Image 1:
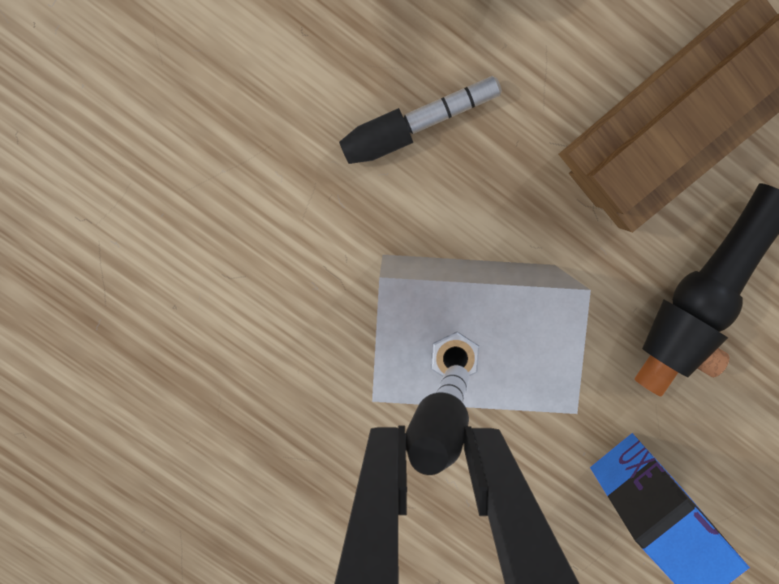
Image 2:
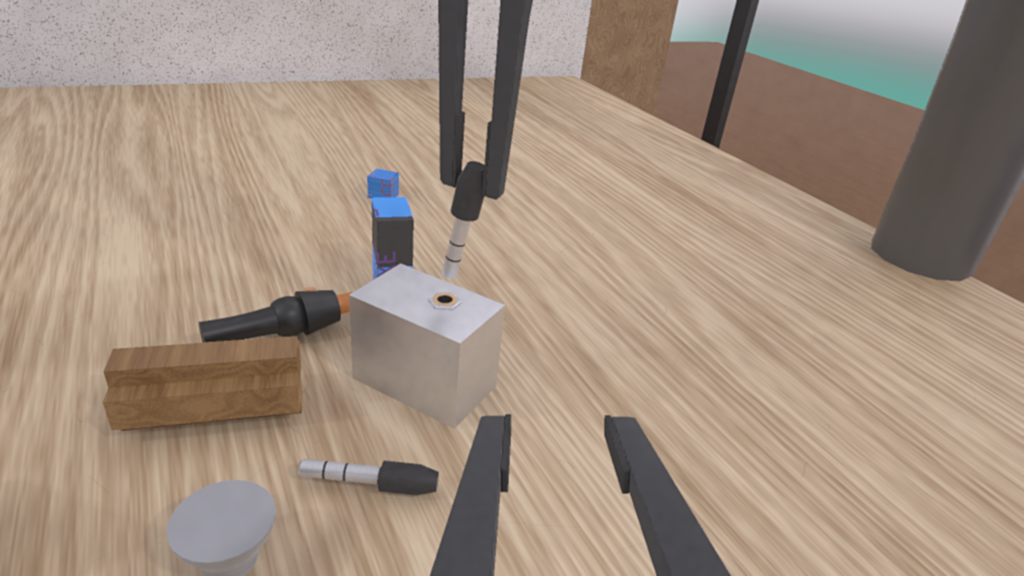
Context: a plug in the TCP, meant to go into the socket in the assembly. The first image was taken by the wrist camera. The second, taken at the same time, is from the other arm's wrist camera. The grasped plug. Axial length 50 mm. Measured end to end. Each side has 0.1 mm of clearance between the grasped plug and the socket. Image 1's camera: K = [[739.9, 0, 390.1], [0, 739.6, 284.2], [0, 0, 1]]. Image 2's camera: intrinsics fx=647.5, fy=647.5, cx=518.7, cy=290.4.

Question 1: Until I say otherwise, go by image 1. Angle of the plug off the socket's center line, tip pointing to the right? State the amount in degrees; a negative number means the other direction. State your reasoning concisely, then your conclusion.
Tip at (457, 376)
50 mm back along its center line: (428, 455)
If it were straight, that would be at (479, 458)
The difference has a component of 48.1 px to the left
At about 5.48 px/mm, that's 48.1 / 5.48 = 8.8 mm
Its tail end leans asin(8.8 / 50) = 10° that way, so its tip points to the right
=> 10
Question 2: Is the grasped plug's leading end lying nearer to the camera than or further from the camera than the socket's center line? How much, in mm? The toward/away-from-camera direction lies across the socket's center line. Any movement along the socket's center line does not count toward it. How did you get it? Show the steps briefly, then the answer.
Image 1: tip at (457, 376), socket at (455, 358)
Image 2: tip at (448, 275), socket at (444, 299)
Let g be the gap along the axis, d the offset away from image 1's camera, and s the offset to the right in image 1
s ≈ -0.8 mm
In image 1 it looks 4.4 mm out along the axis: 0.28 g + 0.96 d + 0.01 s = 4.4
In image 2 it looks 9.8 mm out along the axis: 0.84 g + 0.52 d + 0.13 s = 9.8
Solving: g = 10.9 mm, d = 1.4 mm
=> 1.4 mm further
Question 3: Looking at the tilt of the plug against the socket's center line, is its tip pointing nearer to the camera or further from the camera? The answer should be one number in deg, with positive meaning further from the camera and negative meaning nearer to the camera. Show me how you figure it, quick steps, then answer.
Tip at (457, 376)
50 mm back along its center line: (428, 455)
If it were straight, that would be at (479, 458)
The difference has a component of 13.7 px nearer to the camera
At about 5.18 px/mm, that's 13.7 / 5.18 = 2.6 mm
Its tail end leans asin(2.6 / 50) = 3° that way, so its tip points further from the camera
=> 3
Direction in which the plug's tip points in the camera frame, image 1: [0.19, -0.17, 0.97]
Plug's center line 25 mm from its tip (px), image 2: (461, 224)
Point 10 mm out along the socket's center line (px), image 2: (445, 278)
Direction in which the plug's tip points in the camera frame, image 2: [-0.26, 0.78, 0.57]
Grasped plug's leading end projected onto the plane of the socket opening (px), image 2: (447, 297)
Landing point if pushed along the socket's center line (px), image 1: (453, 364)
